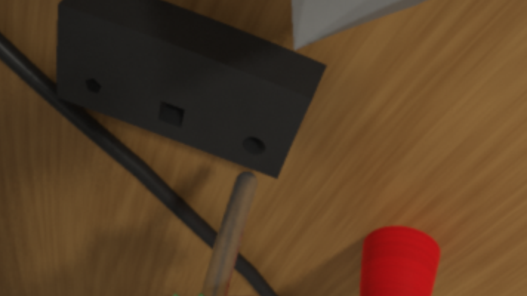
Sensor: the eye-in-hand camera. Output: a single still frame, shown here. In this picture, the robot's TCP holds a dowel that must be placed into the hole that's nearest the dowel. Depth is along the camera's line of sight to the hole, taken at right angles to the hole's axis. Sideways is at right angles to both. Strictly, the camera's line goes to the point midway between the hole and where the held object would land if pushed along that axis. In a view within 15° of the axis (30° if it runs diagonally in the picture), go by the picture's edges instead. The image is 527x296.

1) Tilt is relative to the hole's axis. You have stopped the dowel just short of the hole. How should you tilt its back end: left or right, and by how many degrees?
Left, 3°
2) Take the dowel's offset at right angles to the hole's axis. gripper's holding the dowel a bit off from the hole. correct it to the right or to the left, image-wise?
to the left
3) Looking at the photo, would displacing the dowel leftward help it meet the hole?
Yes
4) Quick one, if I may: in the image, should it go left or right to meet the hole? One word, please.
left
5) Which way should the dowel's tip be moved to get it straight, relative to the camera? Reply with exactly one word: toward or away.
away
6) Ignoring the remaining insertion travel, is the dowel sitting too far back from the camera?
No.
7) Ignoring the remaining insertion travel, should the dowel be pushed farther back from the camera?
Yes.
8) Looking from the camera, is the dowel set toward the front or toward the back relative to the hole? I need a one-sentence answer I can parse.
It is set toward the front.
